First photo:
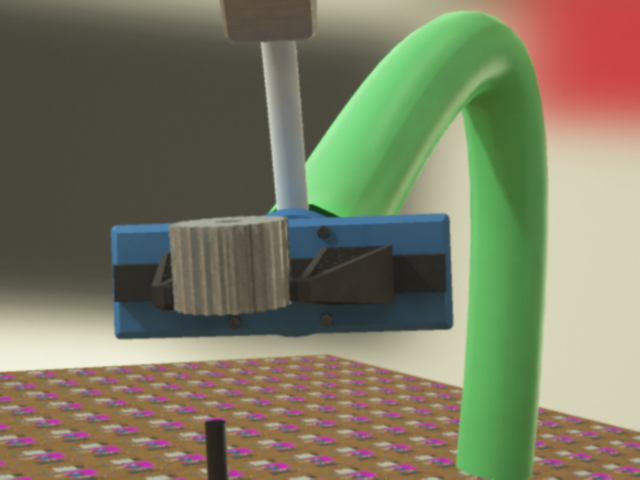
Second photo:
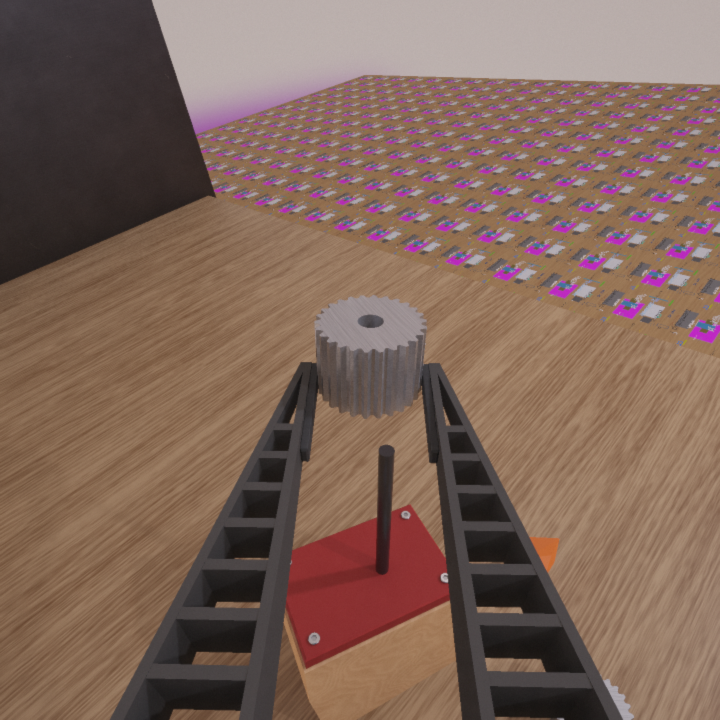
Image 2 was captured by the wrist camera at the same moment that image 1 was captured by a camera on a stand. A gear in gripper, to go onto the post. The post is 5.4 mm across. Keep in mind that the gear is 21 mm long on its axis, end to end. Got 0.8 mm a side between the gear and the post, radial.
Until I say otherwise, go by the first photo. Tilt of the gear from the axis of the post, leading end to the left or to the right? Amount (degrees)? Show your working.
Leading end at (233, 304)
20 mm back along its center line: (229, 225)
If it were straight, that would be at (230, 225)
The difference has a component of 1.0 px to the left
At about 4.01 px/mm, that's 1.0 / 4.01 = 0.2 mm
Its rear end leans asin(0.2 / 20) = 1° that way, so its leading end points to the right
So: 1 deg right

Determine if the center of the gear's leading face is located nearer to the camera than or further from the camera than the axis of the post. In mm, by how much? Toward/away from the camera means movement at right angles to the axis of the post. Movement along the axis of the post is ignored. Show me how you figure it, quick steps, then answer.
The first photo: leading end at (233, 304), post at (215, 422)
The second photo: leading end at (369, 384), post at (386, 450)
Let g be the gap along the axis, d the offset away from the first photo's camera, and s the offset to the right in the first photo
s ≈ 6.1 mm
In the first photo it looks 28.8 mm out along the axis: 0.96 g + 0.27 d = 28.8
In the second photo it looks 18.5 mm out along the axis: 0.69 g - 0.7 d - 0.16 s = 18.5
Solving: g = 29.6 mm, d = 1.4 mm
So: 1.4 mm further

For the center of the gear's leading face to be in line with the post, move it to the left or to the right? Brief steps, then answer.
Leading end at (233, 304), post at (215, 422)
Gap along the axis ≈ 29.5 mm
Pushed straight on, it lands at (239, 419)
Its miss has a component of 24.4 px to the right
Scale that way ≈ 3.96 px/mm
Offset = 24.4 / 3.96 = 6.2 mm
So: left
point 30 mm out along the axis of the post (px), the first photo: (209, 304)
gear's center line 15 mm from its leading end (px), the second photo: (370, 340)
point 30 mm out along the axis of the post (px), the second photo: (389, 378)
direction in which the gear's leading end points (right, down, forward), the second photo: [-0.01, 0.82, 0.57]
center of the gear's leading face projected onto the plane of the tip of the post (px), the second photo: (368, 455)
